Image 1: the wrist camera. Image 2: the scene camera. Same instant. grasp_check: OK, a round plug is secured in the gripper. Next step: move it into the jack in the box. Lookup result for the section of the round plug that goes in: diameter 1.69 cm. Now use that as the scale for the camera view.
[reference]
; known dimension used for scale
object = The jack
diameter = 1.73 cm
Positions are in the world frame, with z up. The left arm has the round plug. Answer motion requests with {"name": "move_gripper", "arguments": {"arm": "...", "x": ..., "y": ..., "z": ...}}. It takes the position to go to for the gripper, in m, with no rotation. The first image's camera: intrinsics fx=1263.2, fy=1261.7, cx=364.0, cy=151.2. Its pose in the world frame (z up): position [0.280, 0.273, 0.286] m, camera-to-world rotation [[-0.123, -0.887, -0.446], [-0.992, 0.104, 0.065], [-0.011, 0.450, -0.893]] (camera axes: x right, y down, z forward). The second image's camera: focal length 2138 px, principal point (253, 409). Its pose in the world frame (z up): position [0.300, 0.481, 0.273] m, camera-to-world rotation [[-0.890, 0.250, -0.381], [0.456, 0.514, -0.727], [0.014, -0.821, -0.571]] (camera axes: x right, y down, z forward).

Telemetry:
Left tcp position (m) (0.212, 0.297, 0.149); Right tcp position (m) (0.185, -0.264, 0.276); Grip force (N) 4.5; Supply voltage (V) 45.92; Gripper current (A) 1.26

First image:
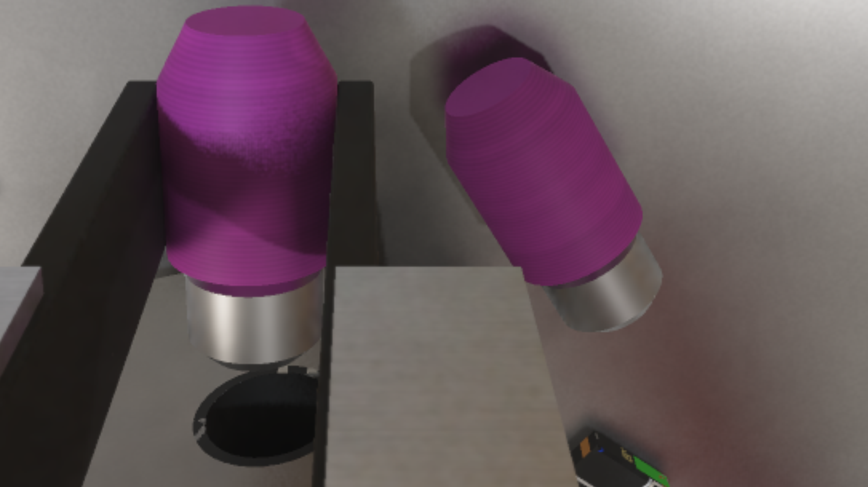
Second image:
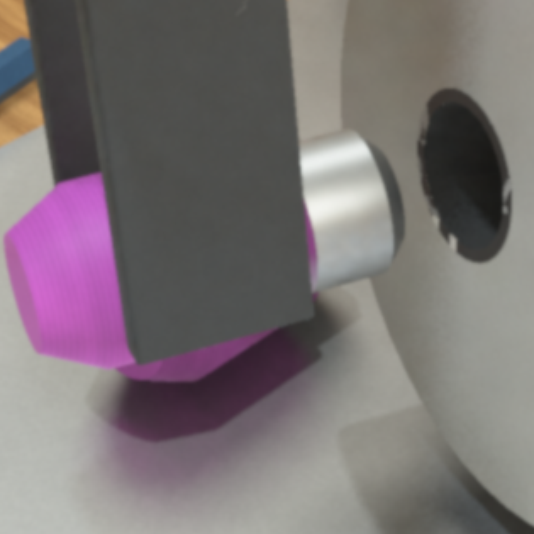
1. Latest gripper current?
1.26 A
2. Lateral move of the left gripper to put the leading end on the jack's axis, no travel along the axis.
{"name": "move_gripper", "arguments": {"arm": "left", "x": 0.212, "y": 0.297, "z": 0.149}}
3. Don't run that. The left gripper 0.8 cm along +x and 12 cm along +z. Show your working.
Now at (0.212, 0.297, 0.149)
Move by (0.008, 0.000, 0.120)
x: 0.212 + 0.008 = 0.220
y: 0.297 + 0.000 = 0.297
z: 0.149 + 0.120 = 0.269
Final answer: {"name": "move_gripper", "arguments": {"arm": "left", "x": 0.220, "y": 0.297, "z": 0.269}}
